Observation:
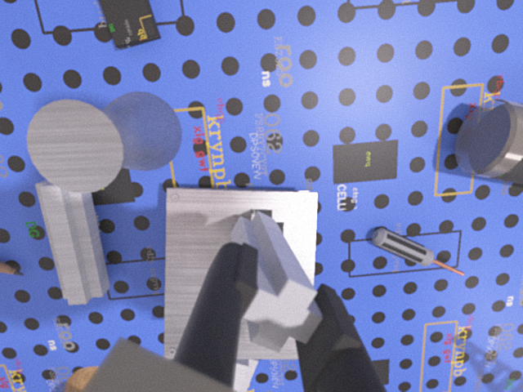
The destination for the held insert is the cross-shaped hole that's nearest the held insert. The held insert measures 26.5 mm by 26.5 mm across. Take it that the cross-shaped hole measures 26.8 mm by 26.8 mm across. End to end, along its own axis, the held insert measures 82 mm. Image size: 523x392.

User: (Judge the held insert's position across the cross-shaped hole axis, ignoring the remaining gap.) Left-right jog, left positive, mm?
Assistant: -3.7 mm
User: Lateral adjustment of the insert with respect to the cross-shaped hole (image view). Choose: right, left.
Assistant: Right
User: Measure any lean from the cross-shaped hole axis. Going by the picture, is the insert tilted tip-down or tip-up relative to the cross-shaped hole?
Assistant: tip-up
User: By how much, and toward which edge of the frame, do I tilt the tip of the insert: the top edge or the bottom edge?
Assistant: 11° toward the bottom edge
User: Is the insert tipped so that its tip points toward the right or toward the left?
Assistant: Its tip points toward the left.
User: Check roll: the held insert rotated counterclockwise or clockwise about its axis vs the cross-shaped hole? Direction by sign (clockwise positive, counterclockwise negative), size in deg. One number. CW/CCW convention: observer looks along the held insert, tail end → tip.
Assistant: 27
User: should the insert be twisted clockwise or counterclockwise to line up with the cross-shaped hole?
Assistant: counterclockwise
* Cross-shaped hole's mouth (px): [260, 232]
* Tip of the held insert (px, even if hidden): [255, 233]
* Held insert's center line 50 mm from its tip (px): [268, 273]
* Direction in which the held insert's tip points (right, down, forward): [-0.14, -0.24, 0.96]
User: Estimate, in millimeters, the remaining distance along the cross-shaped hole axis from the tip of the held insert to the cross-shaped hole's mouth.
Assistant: Hard to tell from nearly end-on: roughly 0 to 10 mm. A side view would settle it.
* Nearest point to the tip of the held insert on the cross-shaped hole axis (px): [261, 232]
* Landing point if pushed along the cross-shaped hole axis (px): [254, 232]
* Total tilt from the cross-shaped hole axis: 12°
